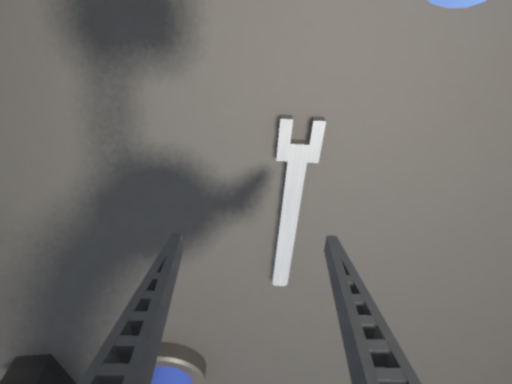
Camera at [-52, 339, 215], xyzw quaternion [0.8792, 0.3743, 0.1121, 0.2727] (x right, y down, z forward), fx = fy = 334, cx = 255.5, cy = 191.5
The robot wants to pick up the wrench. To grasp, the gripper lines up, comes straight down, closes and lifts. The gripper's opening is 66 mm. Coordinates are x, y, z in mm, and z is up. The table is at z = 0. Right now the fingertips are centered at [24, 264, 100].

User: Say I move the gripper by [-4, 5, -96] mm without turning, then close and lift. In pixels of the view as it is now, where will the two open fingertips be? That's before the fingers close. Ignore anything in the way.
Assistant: [209, 138] and [304, 140]

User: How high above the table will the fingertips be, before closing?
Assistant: 4 mm

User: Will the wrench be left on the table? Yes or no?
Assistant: Yes

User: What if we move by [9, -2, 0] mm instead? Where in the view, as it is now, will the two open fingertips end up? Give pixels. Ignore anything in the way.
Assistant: [194, 252] and [332, 255]

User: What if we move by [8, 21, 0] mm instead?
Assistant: [225, 226] and [372, 228]

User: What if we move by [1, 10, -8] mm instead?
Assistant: [201, 218] and [340, 220]

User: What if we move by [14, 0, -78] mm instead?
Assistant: [221, 172] and [318, 174]
